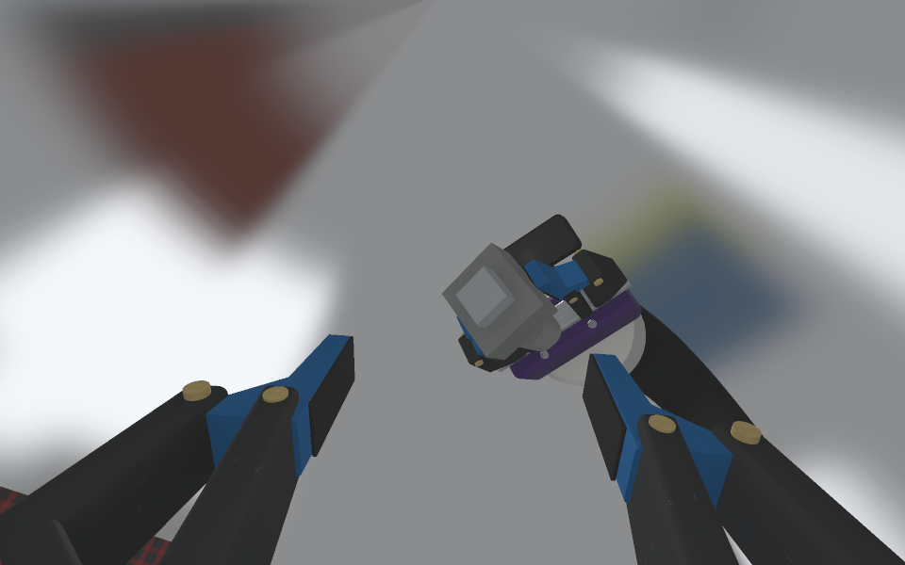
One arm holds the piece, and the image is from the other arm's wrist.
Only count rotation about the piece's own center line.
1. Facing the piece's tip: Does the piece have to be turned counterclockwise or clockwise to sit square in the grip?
clockwise
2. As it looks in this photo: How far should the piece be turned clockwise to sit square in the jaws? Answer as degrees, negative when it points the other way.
8.8
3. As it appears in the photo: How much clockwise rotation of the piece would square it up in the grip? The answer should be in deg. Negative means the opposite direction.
8.8
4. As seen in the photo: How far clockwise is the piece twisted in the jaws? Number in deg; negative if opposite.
-8.8
